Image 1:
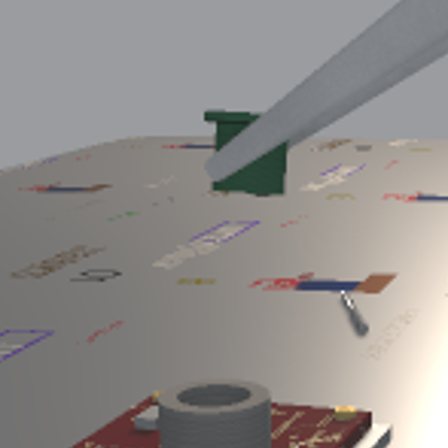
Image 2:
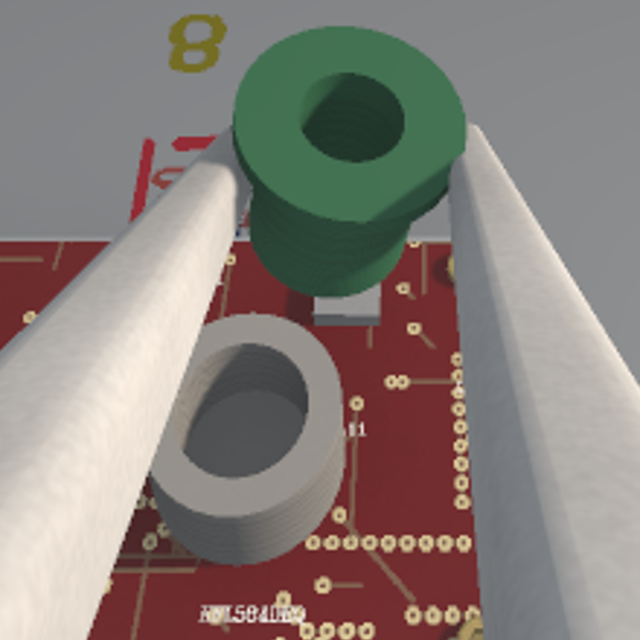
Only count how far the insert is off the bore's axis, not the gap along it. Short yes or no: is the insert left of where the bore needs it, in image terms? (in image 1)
No

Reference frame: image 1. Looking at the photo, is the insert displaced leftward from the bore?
No

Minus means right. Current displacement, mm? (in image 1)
-10 mm

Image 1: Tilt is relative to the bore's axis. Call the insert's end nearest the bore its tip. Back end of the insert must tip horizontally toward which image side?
Left

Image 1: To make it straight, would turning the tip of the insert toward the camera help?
No

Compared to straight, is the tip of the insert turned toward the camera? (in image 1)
Yes

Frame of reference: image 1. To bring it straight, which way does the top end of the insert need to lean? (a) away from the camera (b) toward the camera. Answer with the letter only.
b

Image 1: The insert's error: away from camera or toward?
Away from the camera.
